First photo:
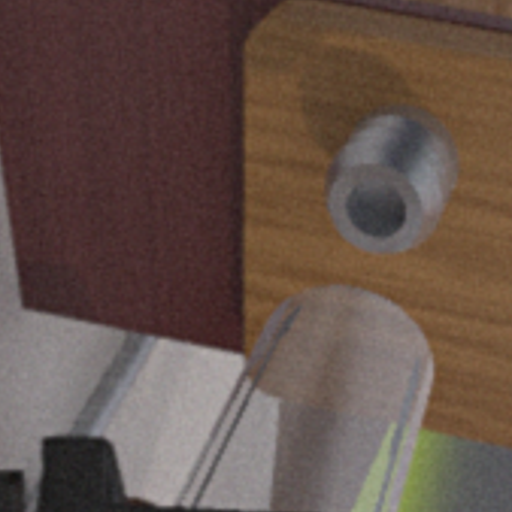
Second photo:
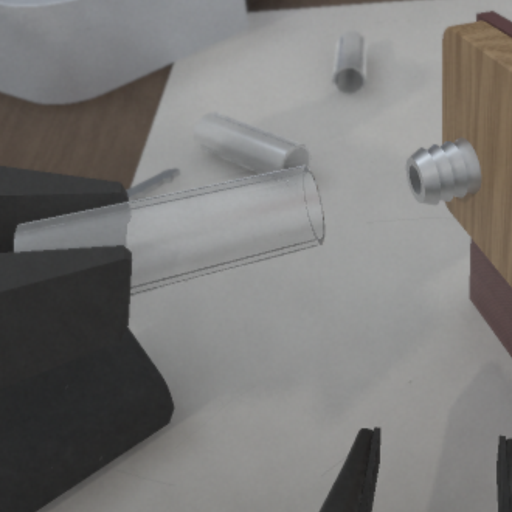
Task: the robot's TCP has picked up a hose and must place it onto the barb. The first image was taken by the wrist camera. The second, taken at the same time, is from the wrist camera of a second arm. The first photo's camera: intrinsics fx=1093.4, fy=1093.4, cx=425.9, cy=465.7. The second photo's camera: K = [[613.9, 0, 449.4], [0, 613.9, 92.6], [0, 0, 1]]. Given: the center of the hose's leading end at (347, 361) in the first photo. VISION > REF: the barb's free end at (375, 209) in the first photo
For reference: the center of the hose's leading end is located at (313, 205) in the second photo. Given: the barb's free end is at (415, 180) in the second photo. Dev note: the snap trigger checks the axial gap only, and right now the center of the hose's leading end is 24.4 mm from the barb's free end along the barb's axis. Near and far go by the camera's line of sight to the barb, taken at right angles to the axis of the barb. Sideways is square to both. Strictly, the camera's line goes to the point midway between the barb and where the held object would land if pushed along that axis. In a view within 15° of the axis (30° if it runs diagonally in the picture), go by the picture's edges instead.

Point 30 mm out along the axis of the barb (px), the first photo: (296, 353)
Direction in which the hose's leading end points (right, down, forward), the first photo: [0.16, -0.62, 0.77]
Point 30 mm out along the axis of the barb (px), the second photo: (283, 216)
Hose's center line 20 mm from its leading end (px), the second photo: (210, 229)
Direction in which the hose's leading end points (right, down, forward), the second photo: [0.89, -0.15, 0.43]
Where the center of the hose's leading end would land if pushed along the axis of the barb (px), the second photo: (421, 175)
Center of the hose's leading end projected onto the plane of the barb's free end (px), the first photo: (403, 244)
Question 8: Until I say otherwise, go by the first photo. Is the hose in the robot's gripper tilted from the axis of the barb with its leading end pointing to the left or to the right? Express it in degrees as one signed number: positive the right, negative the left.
-3
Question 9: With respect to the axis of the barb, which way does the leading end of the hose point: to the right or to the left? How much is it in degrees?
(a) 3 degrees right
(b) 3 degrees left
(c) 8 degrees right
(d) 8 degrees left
b
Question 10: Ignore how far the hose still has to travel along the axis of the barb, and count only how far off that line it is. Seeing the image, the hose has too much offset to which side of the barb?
The right
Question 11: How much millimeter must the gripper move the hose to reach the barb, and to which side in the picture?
4 mm to the left
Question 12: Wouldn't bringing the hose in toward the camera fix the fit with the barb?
Yes
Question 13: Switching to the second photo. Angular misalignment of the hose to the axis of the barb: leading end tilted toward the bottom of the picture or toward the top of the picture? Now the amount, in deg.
2 degrees down
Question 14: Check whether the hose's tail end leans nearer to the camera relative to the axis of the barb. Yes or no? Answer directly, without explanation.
Yes
